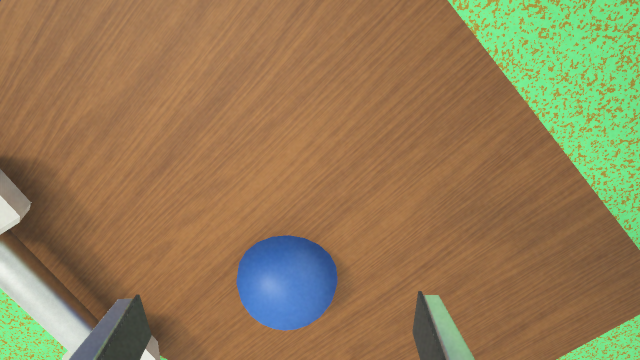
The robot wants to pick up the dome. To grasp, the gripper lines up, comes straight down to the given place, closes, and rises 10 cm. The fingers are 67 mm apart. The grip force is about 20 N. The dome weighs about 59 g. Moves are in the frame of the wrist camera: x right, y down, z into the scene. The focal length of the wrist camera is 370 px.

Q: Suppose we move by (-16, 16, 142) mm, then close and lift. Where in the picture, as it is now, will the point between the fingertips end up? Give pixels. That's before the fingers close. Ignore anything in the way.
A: (279, 257)

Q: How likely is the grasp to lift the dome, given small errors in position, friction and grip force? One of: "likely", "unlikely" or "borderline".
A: unlikely

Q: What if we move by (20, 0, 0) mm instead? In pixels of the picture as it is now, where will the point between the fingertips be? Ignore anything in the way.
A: (360, 313)
